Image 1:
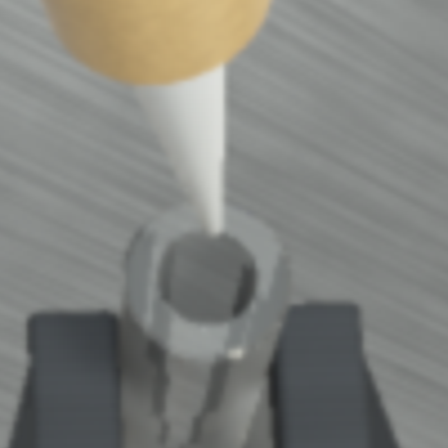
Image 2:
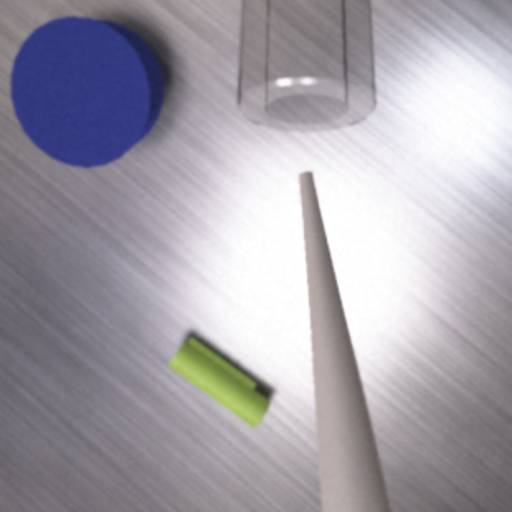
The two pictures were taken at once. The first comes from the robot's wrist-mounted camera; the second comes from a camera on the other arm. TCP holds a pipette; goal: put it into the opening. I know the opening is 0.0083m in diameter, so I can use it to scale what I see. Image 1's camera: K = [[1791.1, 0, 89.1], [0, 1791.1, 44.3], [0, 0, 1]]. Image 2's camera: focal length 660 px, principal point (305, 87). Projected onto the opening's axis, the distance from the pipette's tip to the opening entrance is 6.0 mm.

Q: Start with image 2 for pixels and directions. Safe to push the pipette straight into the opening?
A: Not yet. Tilt the pipette's tail end 8° to the left and 3° further from the camera, pivoting on its tip. Move the pipette 2.1 mm nearer to the camera. Then slide it straight in.
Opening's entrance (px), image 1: (207, 276)
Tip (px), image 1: (212, 226)
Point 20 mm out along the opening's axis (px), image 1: (224, 182)
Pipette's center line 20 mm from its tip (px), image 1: (192, 137)
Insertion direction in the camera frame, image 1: [-0.01, 0.46, 0.89]
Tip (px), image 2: (305, 173)
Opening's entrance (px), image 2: (306, 110)
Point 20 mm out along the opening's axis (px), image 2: (308, 319)
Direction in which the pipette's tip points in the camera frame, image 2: [-0.14, -0.89, 0.44]
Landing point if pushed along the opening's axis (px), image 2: (305, 117)
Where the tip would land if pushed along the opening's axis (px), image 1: (207, 252)
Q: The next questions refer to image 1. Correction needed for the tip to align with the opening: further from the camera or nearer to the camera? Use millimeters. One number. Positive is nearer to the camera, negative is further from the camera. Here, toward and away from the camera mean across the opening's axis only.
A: 2.1
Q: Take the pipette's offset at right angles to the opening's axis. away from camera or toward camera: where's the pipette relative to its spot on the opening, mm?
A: away from camera, 2.1 mm
